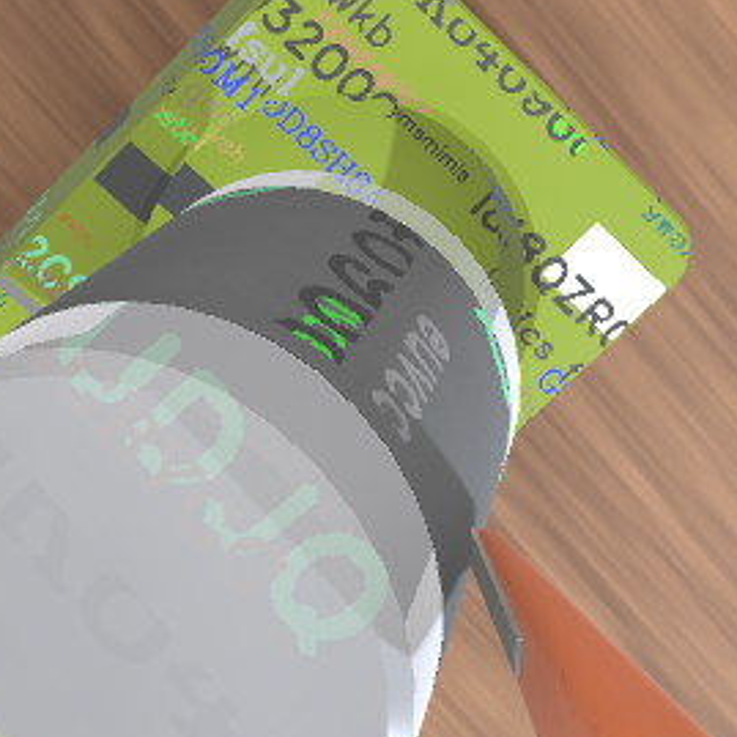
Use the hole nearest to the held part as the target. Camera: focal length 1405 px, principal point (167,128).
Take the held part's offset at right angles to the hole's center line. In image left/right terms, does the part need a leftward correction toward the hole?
No

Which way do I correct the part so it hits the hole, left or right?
right

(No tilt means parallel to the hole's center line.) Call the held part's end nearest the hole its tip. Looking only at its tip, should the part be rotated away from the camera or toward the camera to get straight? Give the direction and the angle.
Toward the camera, 7.7°

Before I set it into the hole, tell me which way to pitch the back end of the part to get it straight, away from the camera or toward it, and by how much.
Away from the camera by 7.7°

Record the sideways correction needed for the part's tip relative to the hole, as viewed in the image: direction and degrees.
Left, 19.0°

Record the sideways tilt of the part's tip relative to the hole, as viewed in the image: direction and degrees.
Right, 19.0°

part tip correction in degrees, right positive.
-19.0

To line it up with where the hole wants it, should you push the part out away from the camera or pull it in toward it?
Pull in

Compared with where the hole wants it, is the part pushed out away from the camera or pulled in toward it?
Pushed out
